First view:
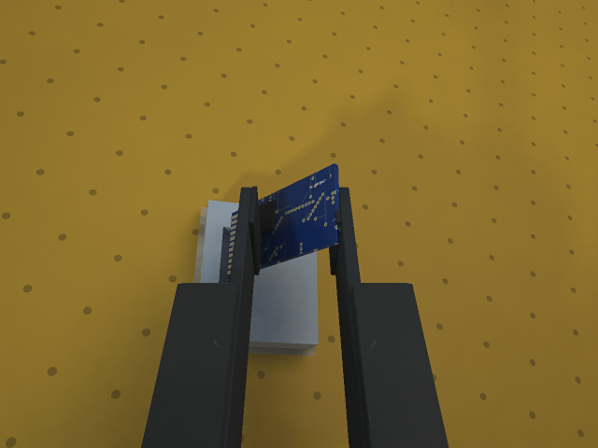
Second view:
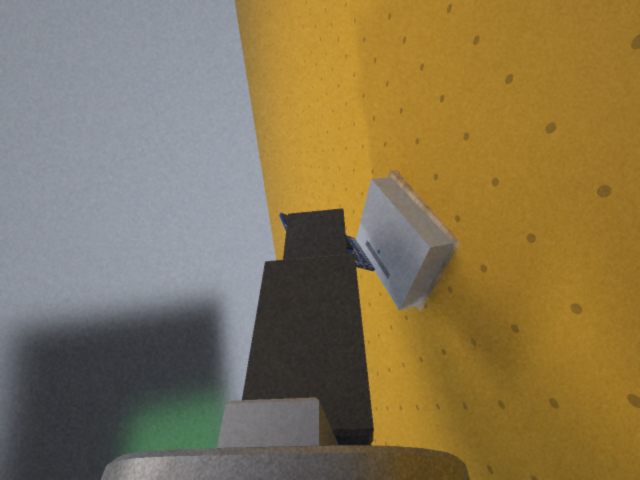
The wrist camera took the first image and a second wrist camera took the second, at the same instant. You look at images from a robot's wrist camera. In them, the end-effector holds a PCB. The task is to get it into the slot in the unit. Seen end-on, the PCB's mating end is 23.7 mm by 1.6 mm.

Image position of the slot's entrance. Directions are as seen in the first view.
[226, 260]

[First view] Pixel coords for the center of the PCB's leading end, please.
[230, 245]

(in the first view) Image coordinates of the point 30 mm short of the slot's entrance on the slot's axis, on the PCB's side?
[236, 227]

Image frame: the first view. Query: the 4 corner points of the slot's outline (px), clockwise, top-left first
[223, 226], [233, 227], [229, 297], [217, 296]

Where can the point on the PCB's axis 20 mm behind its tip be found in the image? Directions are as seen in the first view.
[269, 229]

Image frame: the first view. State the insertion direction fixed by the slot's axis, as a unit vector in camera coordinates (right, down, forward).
[-0.24, 0.40, 0.88]

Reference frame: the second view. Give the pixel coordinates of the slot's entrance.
[376, 258]

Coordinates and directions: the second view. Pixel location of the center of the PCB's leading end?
[363, 254]

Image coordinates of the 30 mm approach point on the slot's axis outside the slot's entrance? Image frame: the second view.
[322, 268]

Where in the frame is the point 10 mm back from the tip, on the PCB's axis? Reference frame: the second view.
[350, 250]

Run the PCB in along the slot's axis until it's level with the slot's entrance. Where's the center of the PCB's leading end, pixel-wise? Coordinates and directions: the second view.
[373, 252]

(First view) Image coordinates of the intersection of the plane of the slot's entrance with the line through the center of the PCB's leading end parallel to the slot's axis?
[229, 251]

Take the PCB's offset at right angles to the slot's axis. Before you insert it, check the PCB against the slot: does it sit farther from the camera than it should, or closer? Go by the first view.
Farther

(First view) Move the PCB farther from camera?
No

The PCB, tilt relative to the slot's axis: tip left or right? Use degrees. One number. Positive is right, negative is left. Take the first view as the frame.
-30

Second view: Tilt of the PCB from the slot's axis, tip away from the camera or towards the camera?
Away
